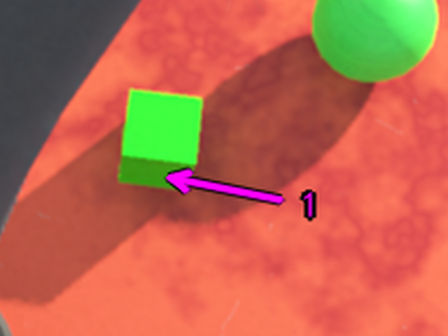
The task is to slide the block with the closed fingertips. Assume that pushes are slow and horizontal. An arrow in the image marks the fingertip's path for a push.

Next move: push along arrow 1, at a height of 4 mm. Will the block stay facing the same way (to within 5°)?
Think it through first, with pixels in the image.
The push goes from [279, 199] to [170, 177].
In the image, it goes mostly left.
The center of mass is at [159, 140]. Projected to the push's height, it's at [156, 151].
The push's line passes below the center of mass.
Pushing left, below the center of mass, turns it clockwise.
Answer: No
